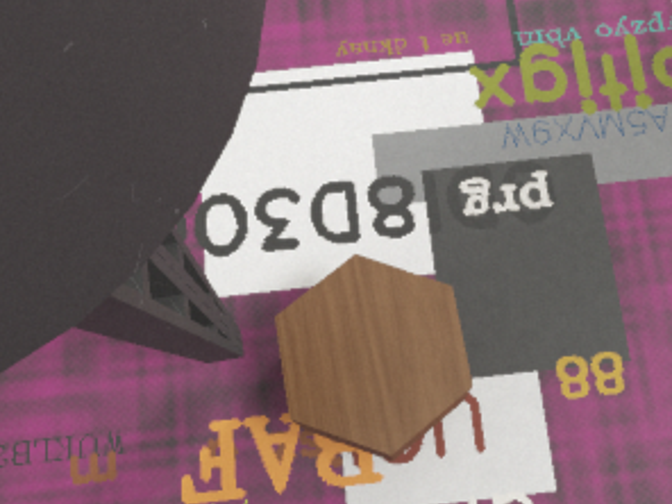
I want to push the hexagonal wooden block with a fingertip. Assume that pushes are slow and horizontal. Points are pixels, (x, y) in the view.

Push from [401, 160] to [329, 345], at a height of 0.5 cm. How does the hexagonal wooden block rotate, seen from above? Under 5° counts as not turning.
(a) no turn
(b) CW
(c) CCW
c
